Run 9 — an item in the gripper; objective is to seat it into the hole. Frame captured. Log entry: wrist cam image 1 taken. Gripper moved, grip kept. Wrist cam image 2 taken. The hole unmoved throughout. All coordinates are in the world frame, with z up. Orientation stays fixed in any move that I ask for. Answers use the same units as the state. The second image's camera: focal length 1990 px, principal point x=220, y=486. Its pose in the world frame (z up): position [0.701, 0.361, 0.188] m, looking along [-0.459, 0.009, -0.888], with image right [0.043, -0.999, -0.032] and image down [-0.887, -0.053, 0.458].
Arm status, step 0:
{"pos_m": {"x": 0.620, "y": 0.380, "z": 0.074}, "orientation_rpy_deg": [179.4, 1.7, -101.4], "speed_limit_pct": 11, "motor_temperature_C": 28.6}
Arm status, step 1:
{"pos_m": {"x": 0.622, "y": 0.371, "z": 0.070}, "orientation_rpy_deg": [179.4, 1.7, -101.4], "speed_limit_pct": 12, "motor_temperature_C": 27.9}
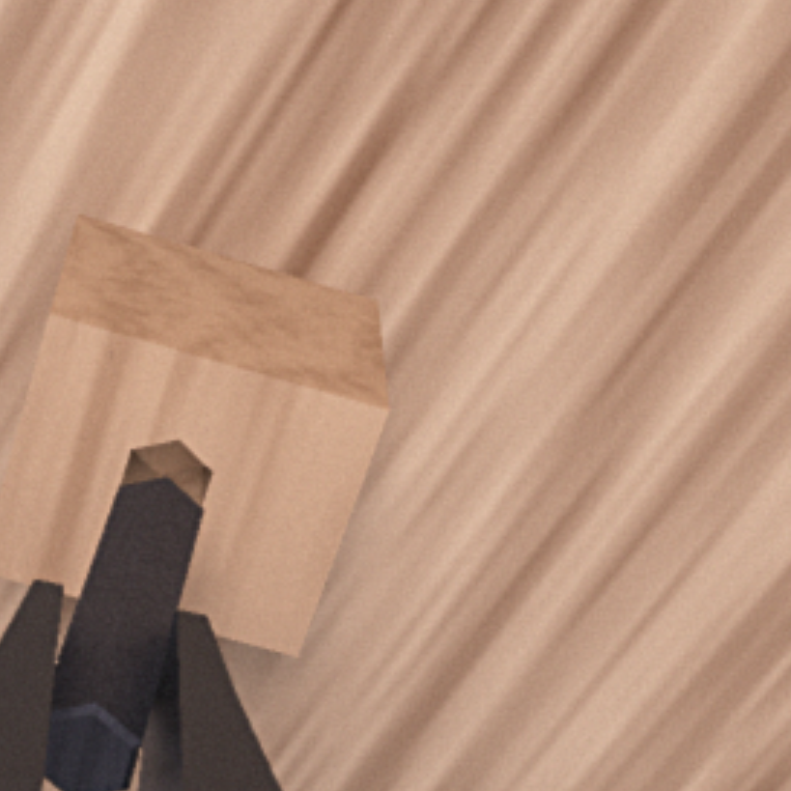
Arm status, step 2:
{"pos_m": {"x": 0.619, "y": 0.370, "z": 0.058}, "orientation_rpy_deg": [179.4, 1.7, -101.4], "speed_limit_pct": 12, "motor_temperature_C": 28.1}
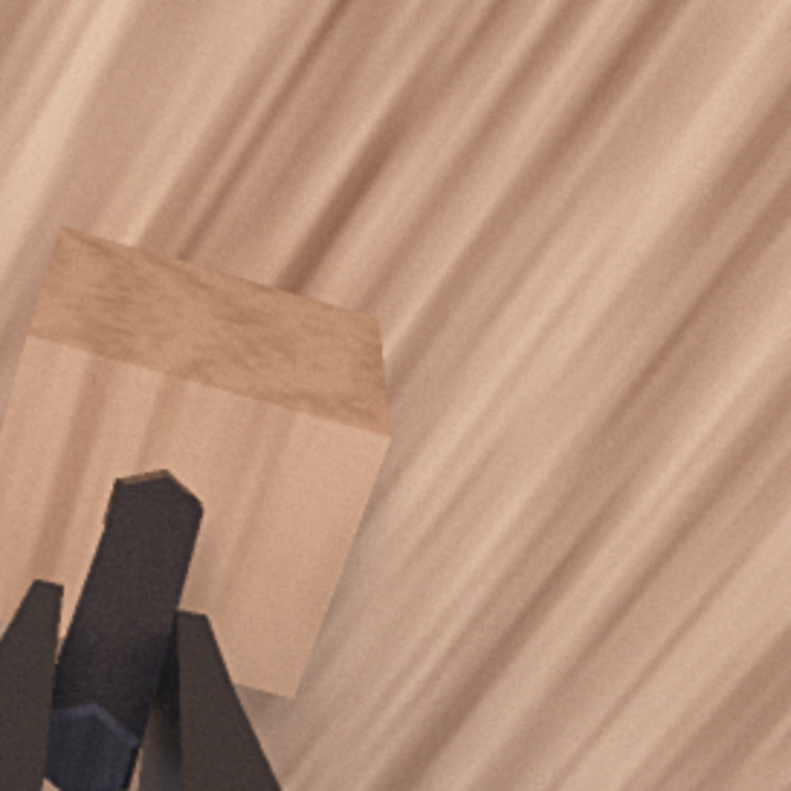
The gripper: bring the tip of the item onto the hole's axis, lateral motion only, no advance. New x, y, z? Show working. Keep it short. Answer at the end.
Now at {"x": 0.619, "y": 0.370, "z": 0.058}
Move by {"x": -0.004, "y": 0.001, "z": 0.000}
x: 0.619 - 0.004 = 0.615
y: 0.370 + 0.001 = 0.371
z: 0.058 + 0.000 = 0.058
So: {"x": 0.615, "y": 0.371, "z": 0.058}
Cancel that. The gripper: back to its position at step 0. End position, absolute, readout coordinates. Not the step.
{"x": 0.620, "y": 0.380, "z": 0.074}
